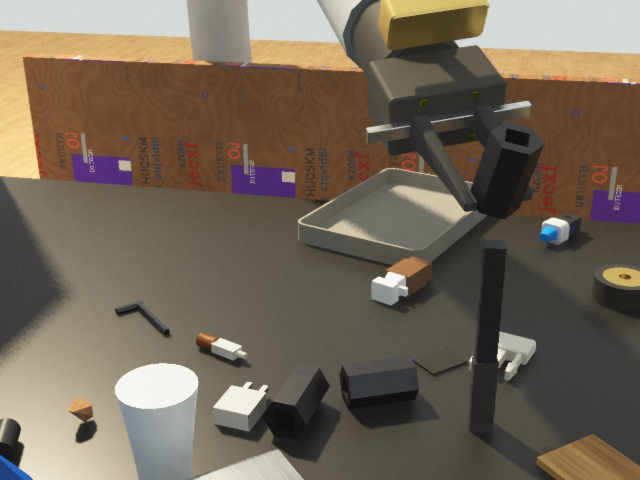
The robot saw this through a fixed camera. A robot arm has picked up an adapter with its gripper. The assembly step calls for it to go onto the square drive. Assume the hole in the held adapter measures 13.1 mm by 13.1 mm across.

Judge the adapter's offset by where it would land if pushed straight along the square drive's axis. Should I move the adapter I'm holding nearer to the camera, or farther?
I should move it nearer.

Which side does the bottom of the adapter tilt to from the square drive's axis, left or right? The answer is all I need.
left

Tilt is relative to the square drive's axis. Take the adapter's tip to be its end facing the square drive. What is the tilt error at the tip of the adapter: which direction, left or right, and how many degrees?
Left, 12°

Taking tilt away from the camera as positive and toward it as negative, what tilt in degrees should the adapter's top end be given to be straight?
+18°

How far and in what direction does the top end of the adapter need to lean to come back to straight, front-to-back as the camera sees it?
18° away from the camera

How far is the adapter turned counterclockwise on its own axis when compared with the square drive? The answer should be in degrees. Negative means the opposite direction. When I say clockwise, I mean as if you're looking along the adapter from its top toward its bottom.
-8

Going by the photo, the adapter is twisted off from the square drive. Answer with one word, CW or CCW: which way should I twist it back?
CCW

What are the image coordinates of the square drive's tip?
(494, 244)

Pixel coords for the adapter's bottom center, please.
(493, 202)

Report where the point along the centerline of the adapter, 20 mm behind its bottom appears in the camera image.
(503, 176)

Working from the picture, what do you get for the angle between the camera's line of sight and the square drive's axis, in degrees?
67

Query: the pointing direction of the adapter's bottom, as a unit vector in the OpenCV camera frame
[-0.14, 0.72, 0.68]

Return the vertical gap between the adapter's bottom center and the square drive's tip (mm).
25

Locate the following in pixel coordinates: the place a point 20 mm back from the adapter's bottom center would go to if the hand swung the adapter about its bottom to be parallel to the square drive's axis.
(496, 169)

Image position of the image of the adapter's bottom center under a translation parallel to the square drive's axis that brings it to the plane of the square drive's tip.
(490, 241)

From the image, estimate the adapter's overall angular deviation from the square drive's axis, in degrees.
21
